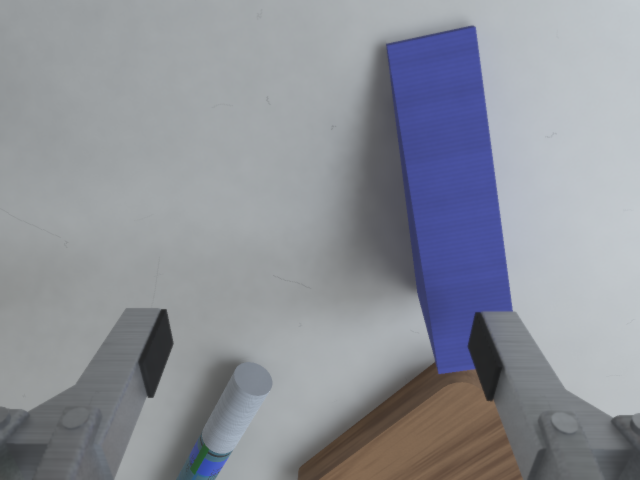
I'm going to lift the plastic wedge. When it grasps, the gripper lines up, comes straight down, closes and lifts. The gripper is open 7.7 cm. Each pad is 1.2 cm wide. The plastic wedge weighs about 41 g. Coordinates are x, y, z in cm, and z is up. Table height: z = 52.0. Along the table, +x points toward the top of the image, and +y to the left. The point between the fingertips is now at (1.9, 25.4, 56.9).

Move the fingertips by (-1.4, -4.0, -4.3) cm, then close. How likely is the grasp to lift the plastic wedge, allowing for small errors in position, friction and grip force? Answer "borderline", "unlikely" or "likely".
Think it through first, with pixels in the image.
Open fingertips: (324, 273) and (546, 275)
Their height above the table: 0.6 cm
Way in: clear.
The fingers overlap it by 3.3 cm from their tips.
Width at the pads: 2.5 cm
Once gripped, the pads press on it about 5° from head-on.
Weight: about 41 g
Center of mass: (452, 235), 2.1 cm horizontally from the middle of where it's gripped
The pads can hold that.
Answer: likely
